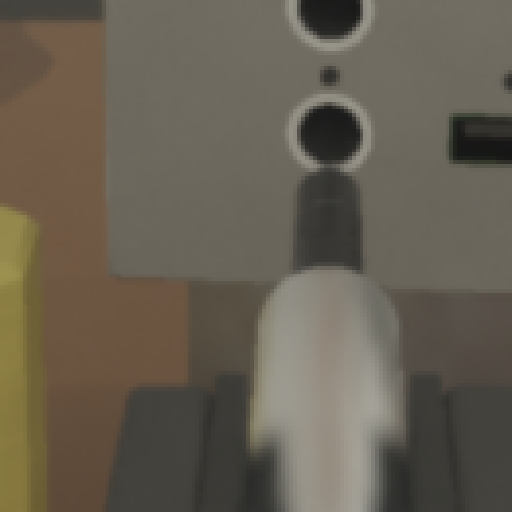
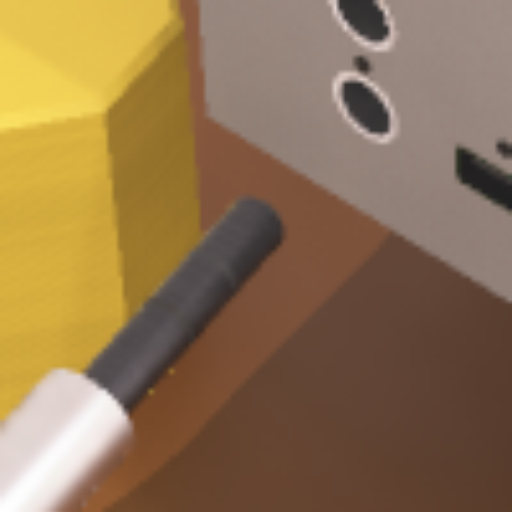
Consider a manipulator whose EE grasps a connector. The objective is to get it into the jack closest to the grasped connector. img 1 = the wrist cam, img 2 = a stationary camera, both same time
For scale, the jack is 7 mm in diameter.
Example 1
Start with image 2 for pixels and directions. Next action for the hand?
Tilt the connector's rear end 7° up in the image, pivoting on its tip. Shift the connector 1.8 mm up in the image and 0.6 mm away from the camera. Then guide it straight in.
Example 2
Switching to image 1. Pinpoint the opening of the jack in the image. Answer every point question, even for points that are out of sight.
[330, 134]
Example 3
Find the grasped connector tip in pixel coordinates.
[328, 194]
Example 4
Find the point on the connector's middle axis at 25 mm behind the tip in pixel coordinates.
[328, 306]
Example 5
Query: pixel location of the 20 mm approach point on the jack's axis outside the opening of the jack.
[306, 197]
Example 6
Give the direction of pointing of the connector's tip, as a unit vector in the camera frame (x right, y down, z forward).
[0.00, -0.23, 0.97]
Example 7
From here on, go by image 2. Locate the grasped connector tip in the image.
[265, 214]
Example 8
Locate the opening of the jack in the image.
[365, 106]
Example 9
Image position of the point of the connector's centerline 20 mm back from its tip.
[149, 344]
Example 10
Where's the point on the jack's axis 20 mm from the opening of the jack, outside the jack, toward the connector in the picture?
[237, 216]
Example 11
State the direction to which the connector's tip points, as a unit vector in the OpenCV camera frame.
[0.59, -0.67, 0.46]
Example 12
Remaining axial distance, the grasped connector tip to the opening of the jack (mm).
17.8 mm
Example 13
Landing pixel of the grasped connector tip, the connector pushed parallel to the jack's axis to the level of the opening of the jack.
[378, 117]
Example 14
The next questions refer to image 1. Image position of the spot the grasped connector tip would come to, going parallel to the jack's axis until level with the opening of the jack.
[347, 139]
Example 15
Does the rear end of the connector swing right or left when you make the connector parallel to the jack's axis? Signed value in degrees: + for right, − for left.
-7
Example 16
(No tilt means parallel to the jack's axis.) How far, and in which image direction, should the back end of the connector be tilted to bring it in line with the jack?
7° to the left
